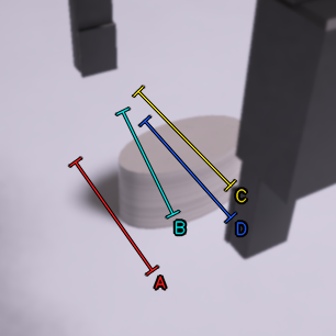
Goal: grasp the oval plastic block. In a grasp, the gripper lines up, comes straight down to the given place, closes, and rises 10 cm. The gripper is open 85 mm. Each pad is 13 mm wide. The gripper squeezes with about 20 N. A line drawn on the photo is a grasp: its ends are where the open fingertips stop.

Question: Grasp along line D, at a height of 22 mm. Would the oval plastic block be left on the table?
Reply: No
